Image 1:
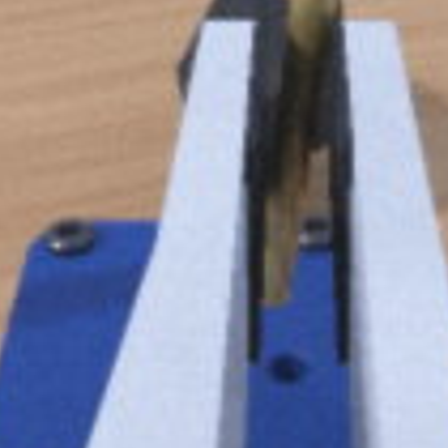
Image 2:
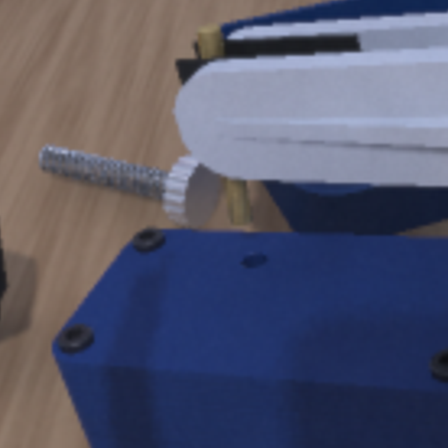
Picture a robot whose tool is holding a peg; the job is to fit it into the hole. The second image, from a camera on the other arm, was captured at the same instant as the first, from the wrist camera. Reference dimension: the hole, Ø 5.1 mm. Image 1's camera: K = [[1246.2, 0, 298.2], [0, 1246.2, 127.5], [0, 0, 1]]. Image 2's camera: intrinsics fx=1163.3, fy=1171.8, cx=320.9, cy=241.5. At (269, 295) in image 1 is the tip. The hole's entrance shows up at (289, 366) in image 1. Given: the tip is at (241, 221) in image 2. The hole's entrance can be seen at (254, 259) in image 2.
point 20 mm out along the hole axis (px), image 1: (288, 220)
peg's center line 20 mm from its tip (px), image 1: (293, 139)
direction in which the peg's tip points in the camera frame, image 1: [-0.13, 0.86, 0.49]
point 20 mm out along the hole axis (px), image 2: (231, 173)
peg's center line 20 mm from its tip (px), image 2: (224, 123)
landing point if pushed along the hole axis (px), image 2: (253, 266)
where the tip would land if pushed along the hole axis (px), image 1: (270, 371)
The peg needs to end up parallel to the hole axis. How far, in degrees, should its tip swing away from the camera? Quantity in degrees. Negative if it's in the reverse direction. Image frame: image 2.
6
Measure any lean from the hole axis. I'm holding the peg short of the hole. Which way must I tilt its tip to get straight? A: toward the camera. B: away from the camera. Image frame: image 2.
B
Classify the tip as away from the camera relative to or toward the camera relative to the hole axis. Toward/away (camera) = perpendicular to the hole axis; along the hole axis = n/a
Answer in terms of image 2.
toward
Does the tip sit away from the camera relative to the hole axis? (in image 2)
no
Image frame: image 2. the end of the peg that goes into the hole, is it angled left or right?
left
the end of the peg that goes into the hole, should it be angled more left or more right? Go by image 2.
right
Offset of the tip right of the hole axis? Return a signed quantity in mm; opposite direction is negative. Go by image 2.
-0.5
